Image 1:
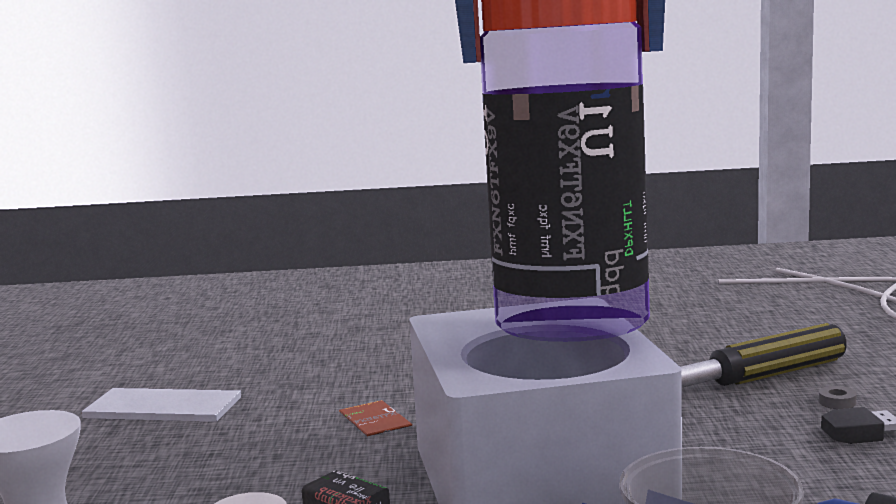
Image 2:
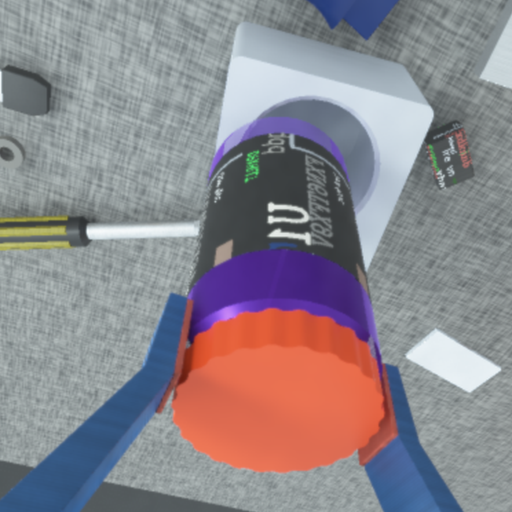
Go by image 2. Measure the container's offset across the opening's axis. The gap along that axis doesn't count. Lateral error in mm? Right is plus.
-12.5 mm
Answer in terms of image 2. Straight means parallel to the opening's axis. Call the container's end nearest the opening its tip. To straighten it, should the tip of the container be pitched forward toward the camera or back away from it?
The tip should be pitched back away from the camera.
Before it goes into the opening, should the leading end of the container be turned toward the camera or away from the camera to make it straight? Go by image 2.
away
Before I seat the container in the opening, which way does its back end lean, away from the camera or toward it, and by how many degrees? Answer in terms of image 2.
Away from the camera, by 2.9 degrees.
